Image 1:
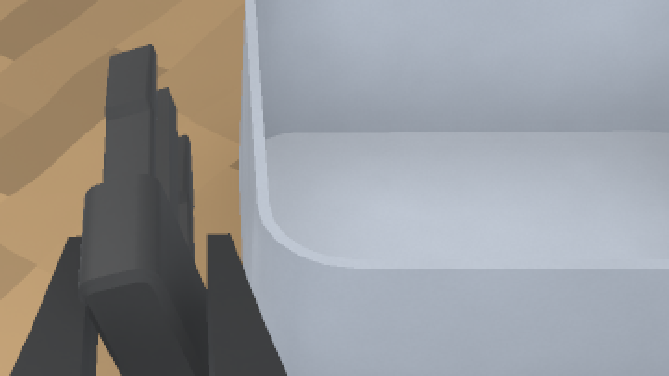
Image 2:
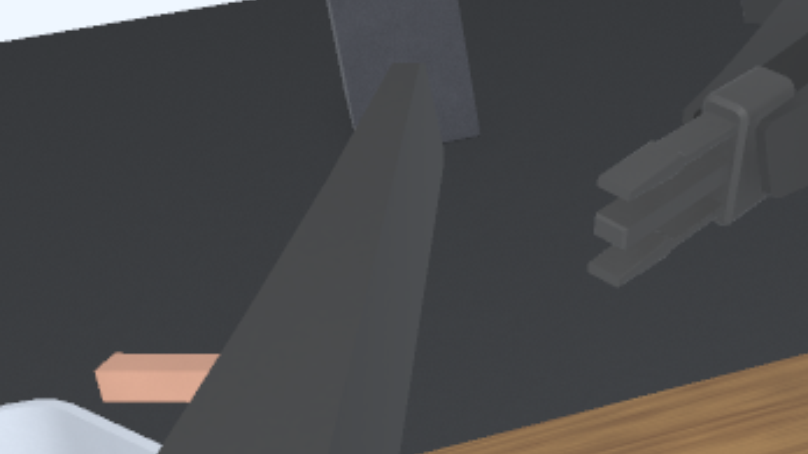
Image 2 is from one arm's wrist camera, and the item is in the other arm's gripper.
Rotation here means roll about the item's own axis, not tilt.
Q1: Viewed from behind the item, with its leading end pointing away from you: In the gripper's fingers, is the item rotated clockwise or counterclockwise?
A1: counterclockwise
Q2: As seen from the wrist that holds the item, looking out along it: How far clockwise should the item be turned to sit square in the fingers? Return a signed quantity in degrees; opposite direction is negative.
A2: 17
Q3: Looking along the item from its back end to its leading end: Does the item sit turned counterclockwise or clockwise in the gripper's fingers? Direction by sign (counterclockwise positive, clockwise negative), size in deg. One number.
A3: 17
